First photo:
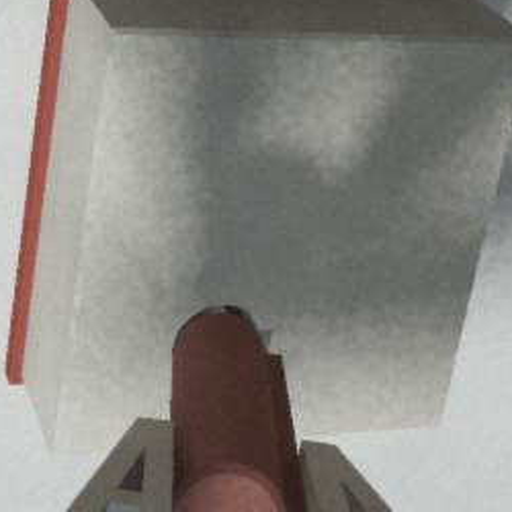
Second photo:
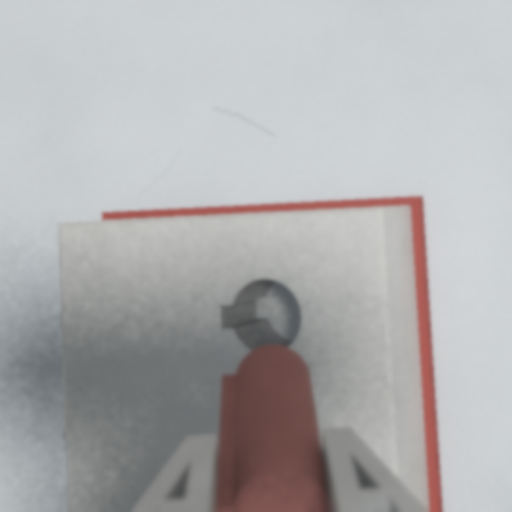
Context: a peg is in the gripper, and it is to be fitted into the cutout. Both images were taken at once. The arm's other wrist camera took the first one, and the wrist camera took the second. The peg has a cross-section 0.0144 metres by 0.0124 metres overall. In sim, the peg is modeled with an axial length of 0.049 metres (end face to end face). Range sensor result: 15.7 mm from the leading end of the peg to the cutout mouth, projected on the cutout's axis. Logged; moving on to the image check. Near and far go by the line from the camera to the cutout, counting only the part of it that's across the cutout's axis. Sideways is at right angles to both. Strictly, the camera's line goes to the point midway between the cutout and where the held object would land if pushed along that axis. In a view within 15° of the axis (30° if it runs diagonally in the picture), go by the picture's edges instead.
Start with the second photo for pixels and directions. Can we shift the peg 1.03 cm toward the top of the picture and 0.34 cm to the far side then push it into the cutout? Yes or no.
No. Swing the peg's tail end 18° toward the top of the picture and 16° to the far side, pivoting on its tip. Twist it 2° counterclockwise, as seen from its tail end. Then make that move, and slide it straight in.
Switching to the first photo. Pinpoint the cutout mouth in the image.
(215, 344)
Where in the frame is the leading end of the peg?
(219, 355)
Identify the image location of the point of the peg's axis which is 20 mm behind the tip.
(221, 414)
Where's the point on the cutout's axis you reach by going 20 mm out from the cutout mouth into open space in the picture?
(264, 427)
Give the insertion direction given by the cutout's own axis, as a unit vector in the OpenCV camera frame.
[-0.32, -0.36, 0.88]
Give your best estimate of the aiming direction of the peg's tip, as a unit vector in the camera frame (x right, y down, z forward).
[0.00, -0.12, 0.99]
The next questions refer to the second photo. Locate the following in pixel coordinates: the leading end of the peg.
(272, 379)
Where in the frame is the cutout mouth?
(265, 316)
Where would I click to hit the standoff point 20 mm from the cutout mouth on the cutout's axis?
(223, 328)
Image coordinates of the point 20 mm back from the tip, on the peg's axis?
(275, 428)
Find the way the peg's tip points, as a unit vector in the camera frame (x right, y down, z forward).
[0.00, -0.12, 0.99]
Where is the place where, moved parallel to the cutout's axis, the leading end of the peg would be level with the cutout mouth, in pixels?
(302, 366)
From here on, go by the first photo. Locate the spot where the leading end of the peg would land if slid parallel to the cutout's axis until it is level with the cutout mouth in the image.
(183, 294)
